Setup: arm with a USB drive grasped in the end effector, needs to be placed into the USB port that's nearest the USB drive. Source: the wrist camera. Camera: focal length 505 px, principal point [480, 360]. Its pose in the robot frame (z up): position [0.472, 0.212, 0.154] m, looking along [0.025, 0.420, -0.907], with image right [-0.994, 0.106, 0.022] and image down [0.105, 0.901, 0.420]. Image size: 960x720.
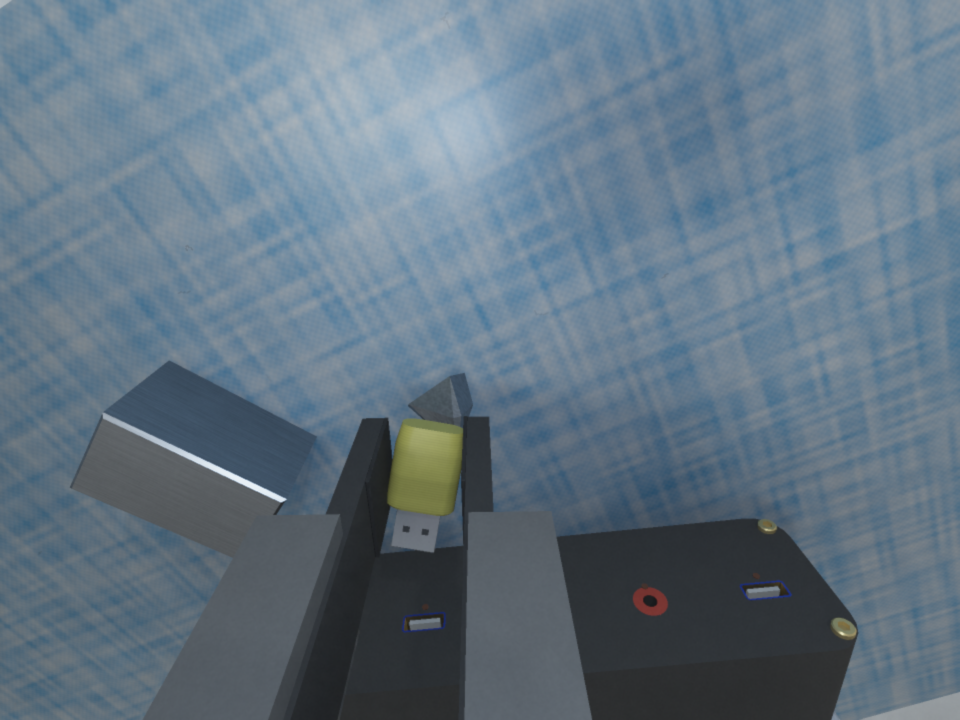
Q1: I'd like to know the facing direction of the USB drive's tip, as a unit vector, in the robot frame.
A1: [0.28, 0.92, 0.29]

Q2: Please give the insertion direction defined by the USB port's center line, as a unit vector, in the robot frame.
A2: [0.00, 1.00, 0.00]

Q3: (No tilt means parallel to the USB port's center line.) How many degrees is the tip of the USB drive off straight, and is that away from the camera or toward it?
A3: 13°, toward the camera

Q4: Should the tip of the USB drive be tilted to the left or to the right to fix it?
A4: The tip should be tilted to the right.

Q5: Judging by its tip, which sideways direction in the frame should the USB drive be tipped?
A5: Right

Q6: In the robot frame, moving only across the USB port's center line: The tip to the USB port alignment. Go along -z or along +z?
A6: -z

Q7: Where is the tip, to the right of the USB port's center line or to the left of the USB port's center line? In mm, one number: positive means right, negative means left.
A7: 1.7

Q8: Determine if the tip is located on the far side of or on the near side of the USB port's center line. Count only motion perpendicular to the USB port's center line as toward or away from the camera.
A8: Near side

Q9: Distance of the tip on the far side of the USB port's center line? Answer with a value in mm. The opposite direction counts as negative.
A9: -2.8

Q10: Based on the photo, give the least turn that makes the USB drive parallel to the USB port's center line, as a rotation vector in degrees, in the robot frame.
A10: [-17, 0, 16]

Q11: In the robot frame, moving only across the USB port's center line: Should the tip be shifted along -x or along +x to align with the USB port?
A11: +x
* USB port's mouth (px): [424, 622]
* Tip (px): [413, 545]
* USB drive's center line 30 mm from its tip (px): [430, 443]
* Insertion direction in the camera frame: [0.11, 0.90, 0.42]
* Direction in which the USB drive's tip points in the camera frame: [-0.17, 0.98, 0.13]
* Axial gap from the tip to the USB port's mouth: 34.0 mm
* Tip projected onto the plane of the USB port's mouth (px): [431, 627]
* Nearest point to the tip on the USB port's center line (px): [405, 540]
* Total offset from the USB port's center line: 3.3 mm
